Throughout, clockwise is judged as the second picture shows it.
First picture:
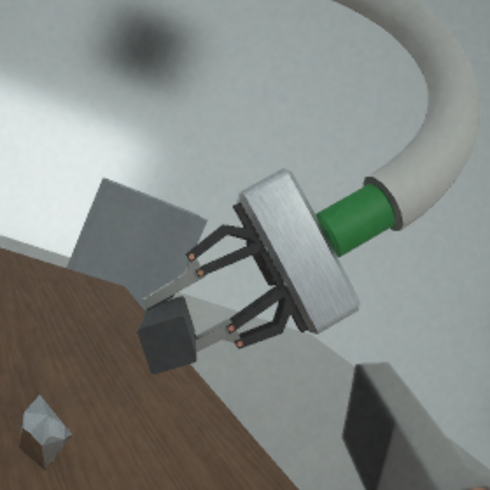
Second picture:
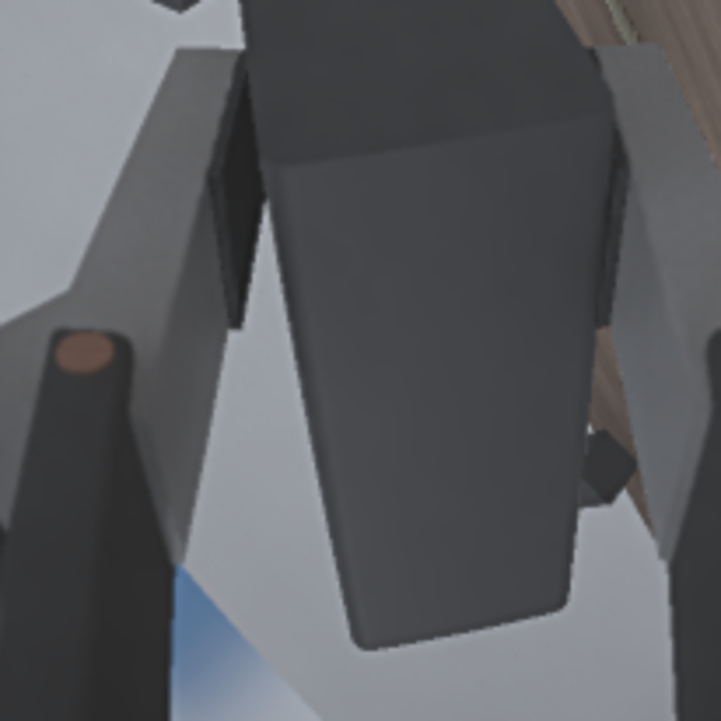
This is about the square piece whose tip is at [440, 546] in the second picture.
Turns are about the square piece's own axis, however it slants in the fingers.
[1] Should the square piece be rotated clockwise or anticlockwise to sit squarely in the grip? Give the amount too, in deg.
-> Clockwise, 12 deg

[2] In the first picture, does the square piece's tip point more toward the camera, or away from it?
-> Toward
